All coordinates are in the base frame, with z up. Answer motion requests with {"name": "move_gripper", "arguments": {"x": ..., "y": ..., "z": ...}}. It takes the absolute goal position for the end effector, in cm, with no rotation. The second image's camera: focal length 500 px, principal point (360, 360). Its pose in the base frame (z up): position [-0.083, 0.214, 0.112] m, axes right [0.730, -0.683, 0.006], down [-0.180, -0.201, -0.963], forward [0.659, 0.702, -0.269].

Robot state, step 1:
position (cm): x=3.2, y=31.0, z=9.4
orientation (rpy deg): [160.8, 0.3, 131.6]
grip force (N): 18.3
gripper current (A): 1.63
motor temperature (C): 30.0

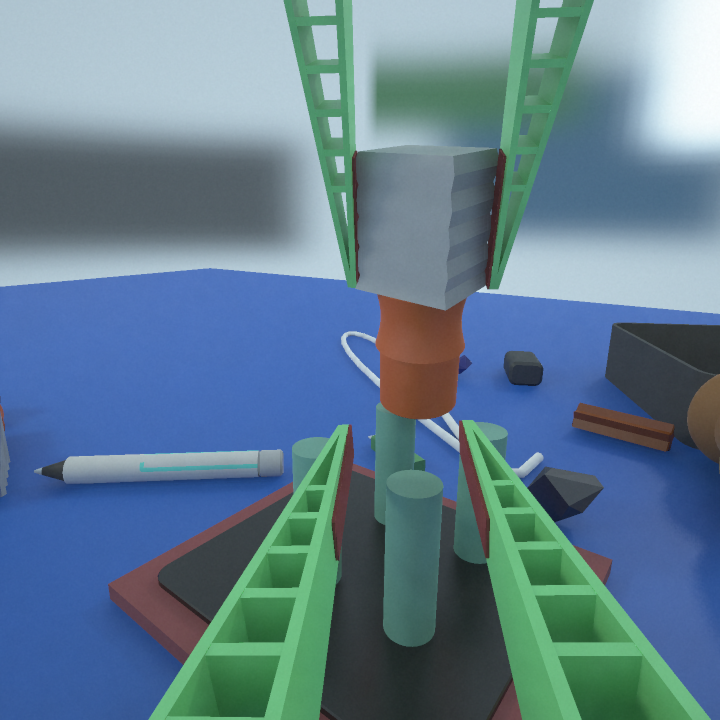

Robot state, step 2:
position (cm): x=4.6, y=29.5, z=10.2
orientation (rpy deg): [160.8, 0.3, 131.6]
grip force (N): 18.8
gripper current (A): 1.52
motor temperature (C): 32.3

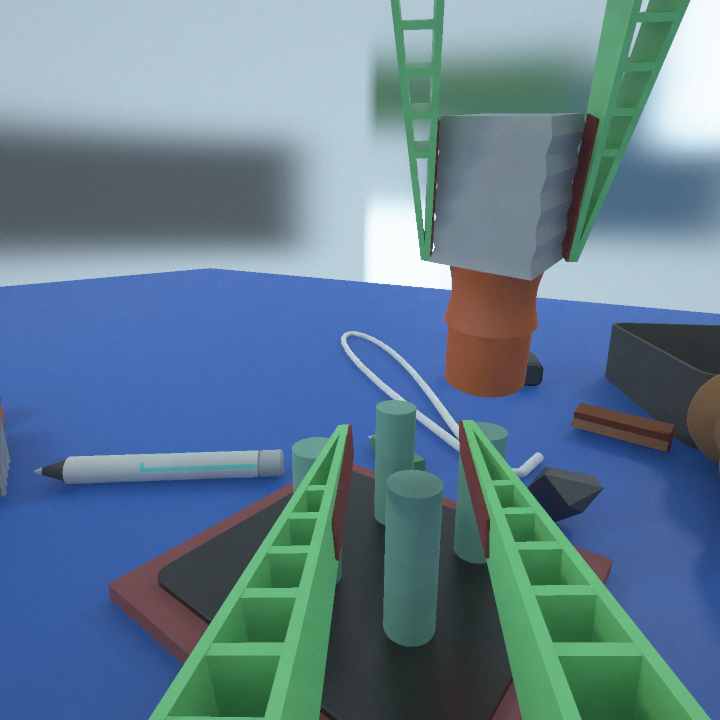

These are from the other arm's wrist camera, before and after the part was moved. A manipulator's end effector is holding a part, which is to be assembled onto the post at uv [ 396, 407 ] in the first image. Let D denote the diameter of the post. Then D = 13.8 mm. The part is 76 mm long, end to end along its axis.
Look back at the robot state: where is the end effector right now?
x=4.6, y=29.5, z=10.2
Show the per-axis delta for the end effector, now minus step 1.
x=1.4, y=-1.5, z=0.8
